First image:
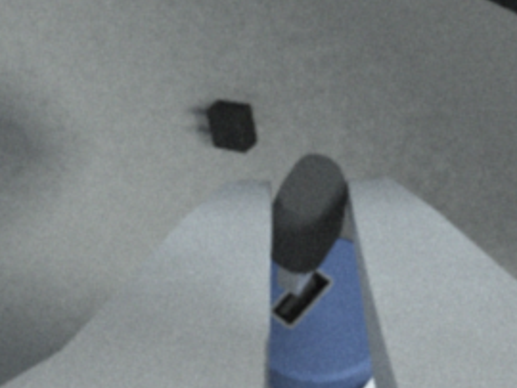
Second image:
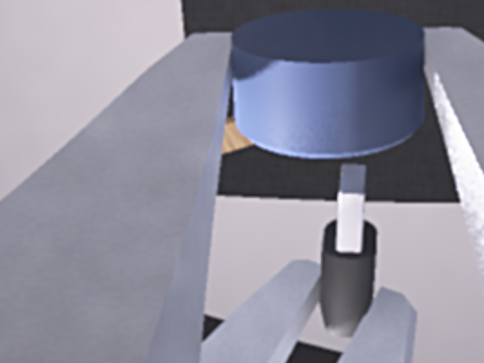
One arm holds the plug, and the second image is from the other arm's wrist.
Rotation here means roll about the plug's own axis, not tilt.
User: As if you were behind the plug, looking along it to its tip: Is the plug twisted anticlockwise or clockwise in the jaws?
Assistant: Clockwise

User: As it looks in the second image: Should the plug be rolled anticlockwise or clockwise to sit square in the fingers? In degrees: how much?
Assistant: Clockwise, 31.4 degrees

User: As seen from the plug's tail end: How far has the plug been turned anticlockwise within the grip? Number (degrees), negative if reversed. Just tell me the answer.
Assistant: -31.4

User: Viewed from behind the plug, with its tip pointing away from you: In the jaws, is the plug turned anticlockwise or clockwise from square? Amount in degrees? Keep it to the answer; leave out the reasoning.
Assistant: Clockwise, 31.4 degrees

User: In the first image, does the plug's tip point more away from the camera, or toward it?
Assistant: Away
